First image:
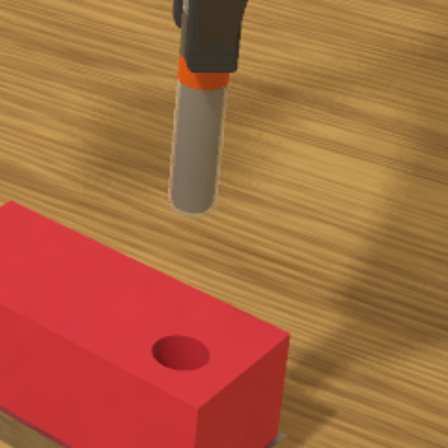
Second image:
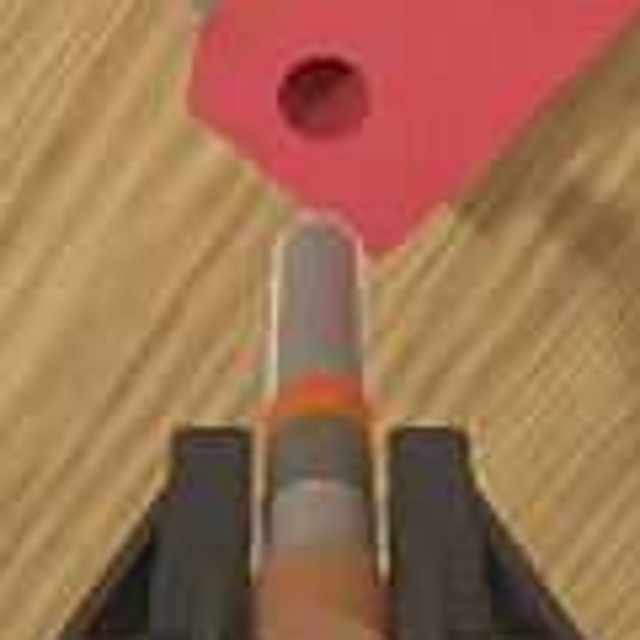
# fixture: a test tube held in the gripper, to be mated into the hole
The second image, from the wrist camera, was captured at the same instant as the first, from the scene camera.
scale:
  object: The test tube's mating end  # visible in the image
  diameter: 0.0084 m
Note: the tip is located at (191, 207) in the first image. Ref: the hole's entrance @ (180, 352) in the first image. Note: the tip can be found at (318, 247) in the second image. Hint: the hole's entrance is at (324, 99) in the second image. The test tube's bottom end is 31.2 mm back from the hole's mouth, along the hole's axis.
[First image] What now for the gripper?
It's lined up and straight, so push it straight in.
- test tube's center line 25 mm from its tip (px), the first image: (203, 77)
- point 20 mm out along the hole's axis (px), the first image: (189, 260)
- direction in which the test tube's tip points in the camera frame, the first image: [-0.01, 0.89, 0.45]
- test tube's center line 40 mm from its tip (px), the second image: (319, 556)
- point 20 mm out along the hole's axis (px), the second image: (324, 190)
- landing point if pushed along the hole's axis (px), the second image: (318, 95)
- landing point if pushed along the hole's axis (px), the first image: (178, 354)
